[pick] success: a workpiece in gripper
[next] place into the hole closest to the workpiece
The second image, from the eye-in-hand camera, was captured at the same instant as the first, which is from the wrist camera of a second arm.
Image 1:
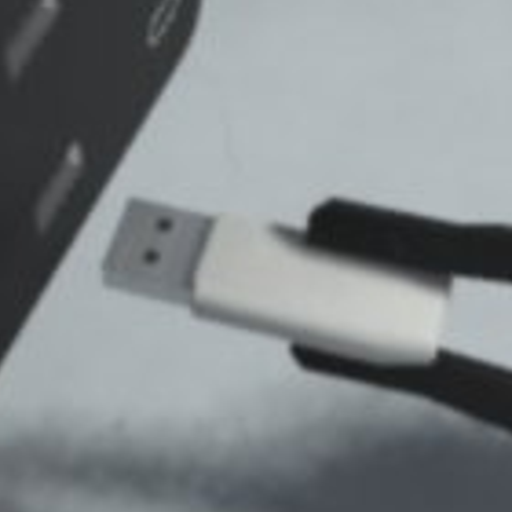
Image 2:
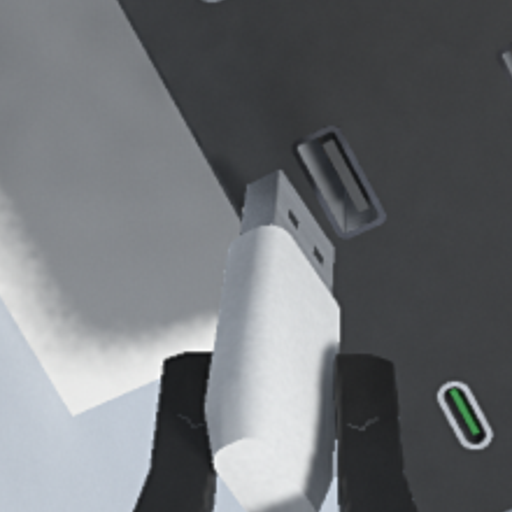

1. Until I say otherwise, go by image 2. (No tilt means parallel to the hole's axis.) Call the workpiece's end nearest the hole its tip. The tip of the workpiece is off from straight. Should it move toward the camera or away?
away

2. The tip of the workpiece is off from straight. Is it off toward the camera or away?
toward

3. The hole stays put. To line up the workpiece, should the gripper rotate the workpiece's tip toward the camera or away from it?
Rotate the tip 6° away from the camera.

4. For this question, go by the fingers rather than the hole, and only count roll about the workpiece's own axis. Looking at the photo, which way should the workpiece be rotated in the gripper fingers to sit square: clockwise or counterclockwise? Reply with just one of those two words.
clockwise

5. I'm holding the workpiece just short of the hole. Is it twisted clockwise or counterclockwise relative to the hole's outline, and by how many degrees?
Counterclockwise, 3 degrees.

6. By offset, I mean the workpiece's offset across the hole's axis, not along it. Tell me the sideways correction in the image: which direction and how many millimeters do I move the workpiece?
Right, 5.3 mm

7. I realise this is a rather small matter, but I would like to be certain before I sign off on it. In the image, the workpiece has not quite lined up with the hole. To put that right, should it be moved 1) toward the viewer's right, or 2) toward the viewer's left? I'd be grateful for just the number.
1

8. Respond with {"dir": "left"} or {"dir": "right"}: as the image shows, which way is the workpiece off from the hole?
{"dir": "left"}
